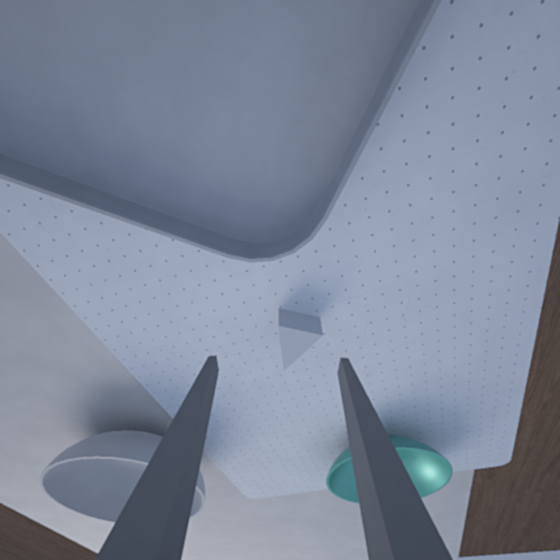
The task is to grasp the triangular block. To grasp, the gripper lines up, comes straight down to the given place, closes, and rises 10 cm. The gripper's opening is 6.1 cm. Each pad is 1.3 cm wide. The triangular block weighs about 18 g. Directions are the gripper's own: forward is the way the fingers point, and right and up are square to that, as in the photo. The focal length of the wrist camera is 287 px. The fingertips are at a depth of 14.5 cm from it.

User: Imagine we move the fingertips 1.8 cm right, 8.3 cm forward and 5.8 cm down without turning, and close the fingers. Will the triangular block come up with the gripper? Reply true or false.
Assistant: true

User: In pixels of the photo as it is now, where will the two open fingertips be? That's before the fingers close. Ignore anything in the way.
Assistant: (264, 333) and (335, 334)

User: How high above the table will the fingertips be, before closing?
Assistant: 0.8 cm

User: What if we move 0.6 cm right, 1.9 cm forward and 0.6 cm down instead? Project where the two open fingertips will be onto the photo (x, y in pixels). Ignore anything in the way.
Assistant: (236, 343) and (342, 345)

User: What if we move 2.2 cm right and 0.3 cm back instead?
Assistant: (260, 368) and (383, 370)

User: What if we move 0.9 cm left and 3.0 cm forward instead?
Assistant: (212, 322) and (315, 324)

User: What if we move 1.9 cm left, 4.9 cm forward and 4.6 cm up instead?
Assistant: (192, 237) and (300, 239)
